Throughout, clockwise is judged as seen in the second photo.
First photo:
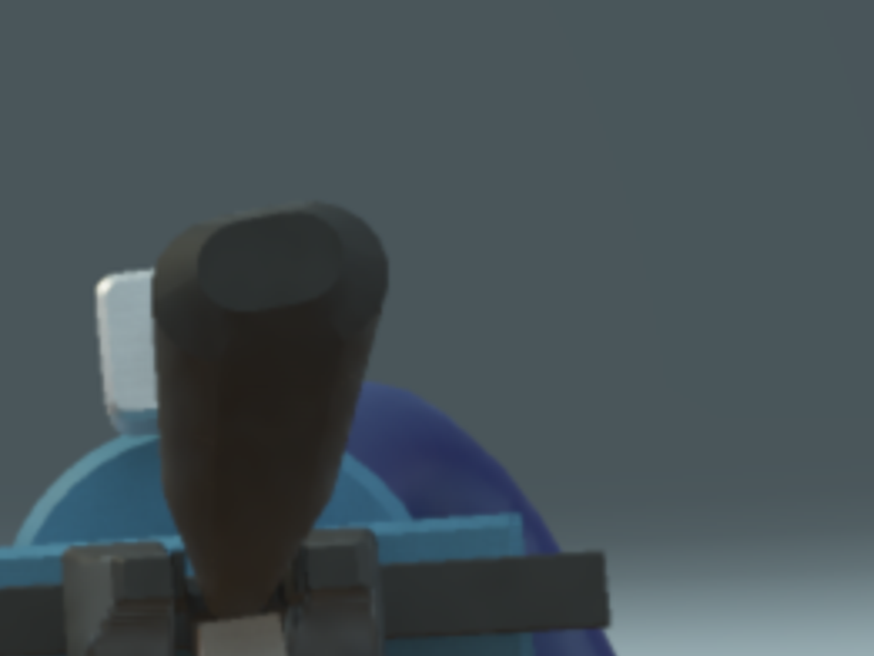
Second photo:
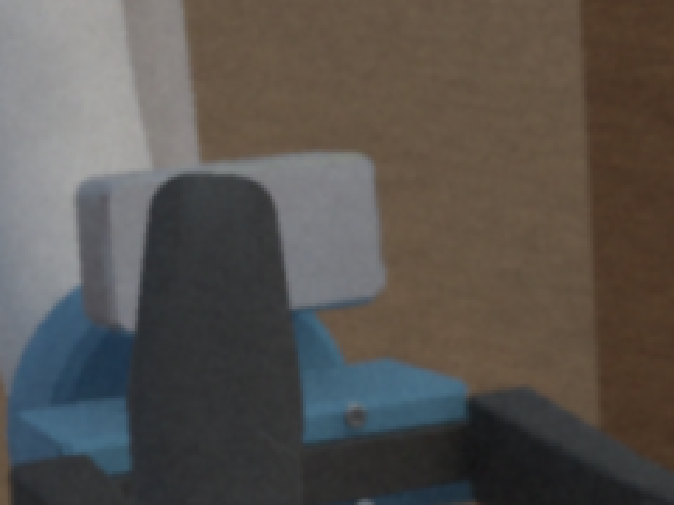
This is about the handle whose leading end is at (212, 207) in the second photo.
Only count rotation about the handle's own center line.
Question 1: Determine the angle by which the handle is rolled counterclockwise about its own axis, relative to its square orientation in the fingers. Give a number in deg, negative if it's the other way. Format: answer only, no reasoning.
-5
